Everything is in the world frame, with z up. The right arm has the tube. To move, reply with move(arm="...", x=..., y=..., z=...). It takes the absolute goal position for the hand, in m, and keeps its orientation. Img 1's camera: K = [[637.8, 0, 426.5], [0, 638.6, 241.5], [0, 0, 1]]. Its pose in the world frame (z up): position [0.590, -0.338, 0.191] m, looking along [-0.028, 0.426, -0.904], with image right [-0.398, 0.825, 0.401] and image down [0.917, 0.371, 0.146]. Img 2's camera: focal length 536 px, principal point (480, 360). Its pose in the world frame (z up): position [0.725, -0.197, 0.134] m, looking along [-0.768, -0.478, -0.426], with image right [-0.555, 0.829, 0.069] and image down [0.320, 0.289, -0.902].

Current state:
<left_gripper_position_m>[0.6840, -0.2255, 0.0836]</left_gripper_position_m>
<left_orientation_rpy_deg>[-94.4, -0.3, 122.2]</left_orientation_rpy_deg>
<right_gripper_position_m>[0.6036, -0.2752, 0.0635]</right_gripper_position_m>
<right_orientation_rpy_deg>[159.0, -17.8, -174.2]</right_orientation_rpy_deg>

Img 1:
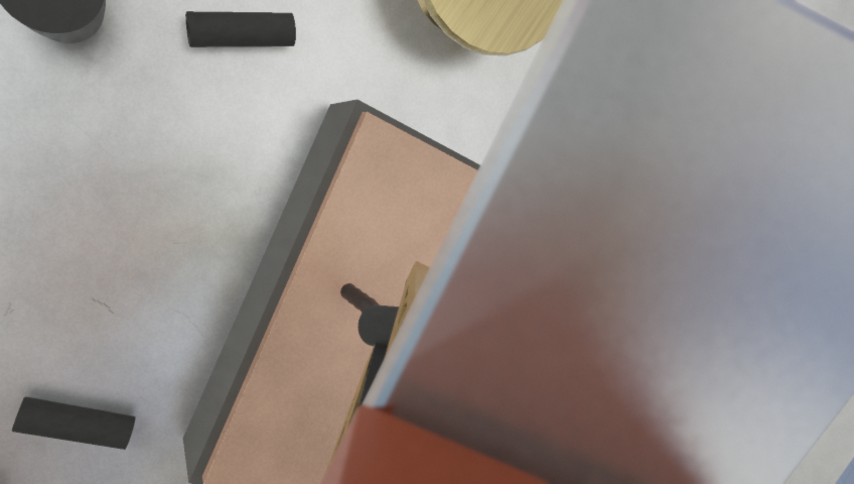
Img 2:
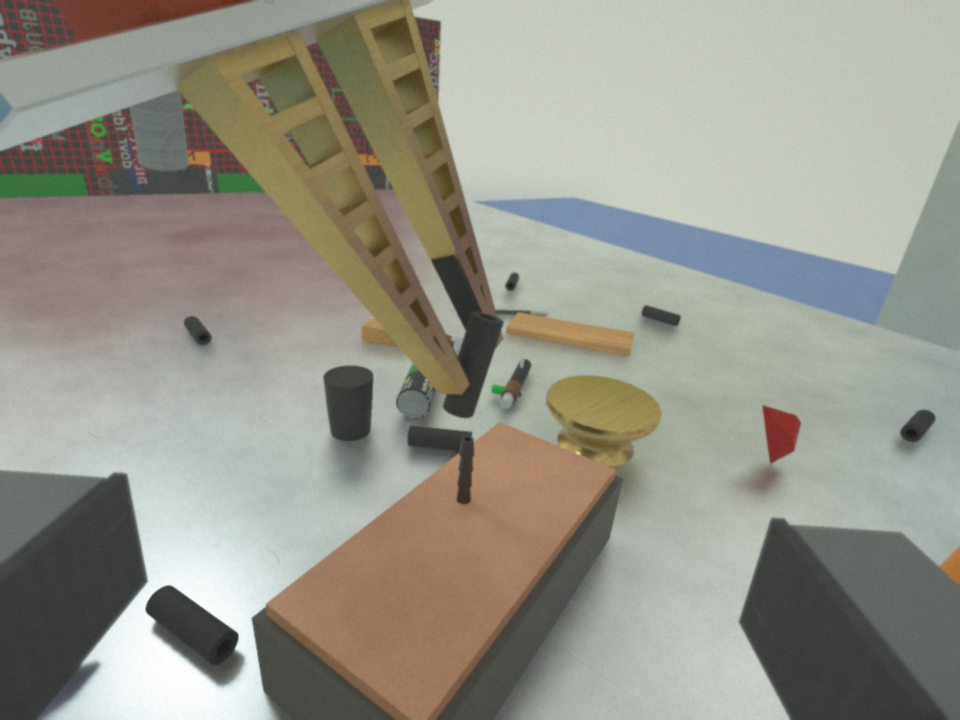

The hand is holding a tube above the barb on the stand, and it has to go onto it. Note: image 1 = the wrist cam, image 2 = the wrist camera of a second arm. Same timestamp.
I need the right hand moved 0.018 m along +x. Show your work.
Now at [0.6036, -0.2752, 0.0635]
Move by [0.0180, 0.0000, 0.0000]
x: 0.6036 + 0.0180 = 0.6216
y: -0.2752 + 0.0000 = -0.2752
z: 0.0635 + 0.0000 = 0.0635
So: move(arm="right", x=0.6216, y=-0.2752, z=0.0635)
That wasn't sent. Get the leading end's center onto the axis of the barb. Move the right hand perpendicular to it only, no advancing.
move(arm="right", x=0.6016, y=-0.2722, z=0.0635)
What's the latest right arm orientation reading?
[159.0, -17.8, -174.2]
